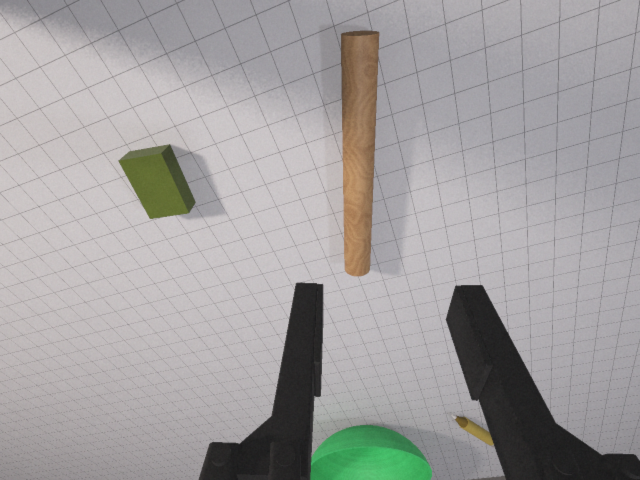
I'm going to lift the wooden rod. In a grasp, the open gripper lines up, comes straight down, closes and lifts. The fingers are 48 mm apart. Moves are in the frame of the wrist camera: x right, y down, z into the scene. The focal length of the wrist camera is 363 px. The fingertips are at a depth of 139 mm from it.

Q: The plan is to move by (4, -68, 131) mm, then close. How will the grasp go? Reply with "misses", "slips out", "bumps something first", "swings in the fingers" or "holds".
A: holds

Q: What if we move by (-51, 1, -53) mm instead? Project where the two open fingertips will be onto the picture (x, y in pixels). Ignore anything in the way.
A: (112, 340) and (314, 344)

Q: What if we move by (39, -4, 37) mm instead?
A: (402, 280) and (502, 281)

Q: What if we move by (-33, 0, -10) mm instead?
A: (231, 305) and (366, 307)

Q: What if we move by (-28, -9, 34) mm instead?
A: (264, 270) and (365, 272)

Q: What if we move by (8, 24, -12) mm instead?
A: (346, 374) and (485, 377)

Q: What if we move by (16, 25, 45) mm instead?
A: (353, 334) and (449, 336)

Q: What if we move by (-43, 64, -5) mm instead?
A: (208, 475) and (338, 479)

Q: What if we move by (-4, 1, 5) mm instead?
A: (313, 302) and (435, 304)
